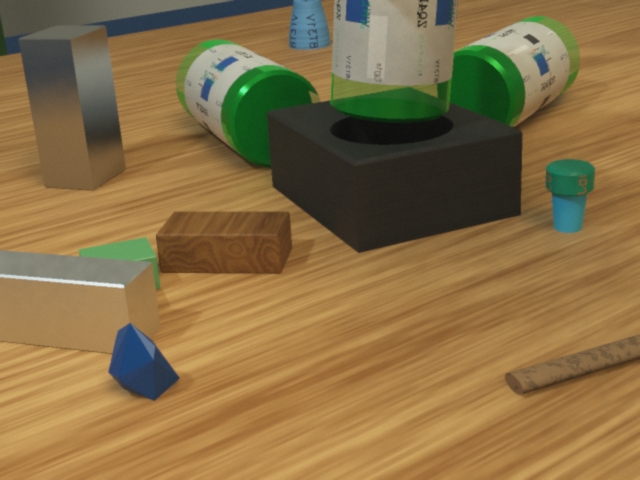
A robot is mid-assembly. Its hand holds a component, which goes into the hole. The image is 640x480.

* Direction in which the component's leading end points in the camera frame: [-0.03, 0.94, 0.35]
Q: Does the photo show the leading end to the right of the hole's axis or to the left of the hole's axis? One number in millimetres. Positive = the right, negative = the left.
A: -0.7
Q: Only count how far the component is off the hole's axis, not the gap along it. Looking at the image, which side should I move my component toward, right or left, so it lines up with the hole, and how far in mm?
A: Right, 0.7 mm
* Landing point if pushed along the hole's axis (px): (389, 125)
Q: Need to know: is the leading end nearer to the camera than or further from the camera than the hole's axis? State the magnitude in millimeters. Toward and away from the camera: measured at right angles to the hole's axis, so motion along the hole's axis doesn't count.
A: Further, 1.4 mm
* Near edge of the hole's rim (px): (391, 144)
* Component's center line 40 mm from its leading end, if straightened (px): (386, 9)
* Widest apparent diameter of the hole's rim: 123 px
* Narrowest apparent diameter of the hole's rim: 34 px
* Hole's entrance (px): (391, 126)
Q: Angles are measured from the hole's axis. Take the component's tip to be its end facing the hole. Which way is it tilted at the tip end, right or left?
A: left
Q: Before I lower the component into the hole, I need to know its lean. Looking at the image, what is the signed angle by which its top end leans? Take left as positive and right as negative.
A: -5°
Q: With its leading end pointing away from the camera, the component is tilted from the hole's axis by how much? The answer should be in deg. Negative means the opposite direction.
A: -2
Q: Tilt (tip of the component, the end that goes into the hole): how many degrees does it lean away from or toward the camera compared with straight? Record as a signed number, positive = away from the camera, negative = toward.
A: -2°
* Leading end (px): (389, 109)
